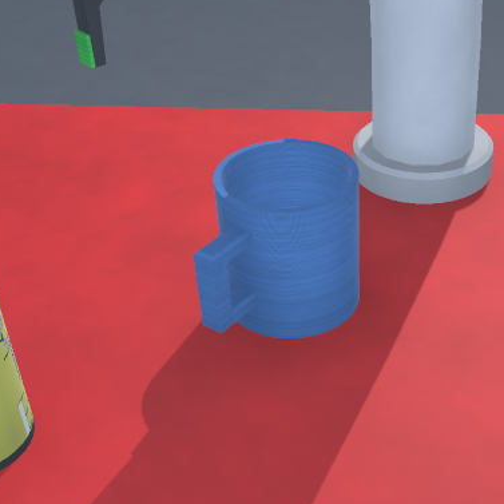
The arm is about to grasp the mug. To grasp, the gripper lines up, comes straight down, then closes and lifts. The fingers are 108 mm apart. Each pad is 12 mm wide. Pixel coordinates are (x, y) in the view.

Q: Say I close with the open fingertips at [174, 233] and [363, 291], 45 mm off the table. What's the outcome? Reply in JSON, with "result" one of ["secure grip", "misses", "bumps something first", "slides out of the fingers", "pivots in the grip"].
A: {"result": "secure grip"}
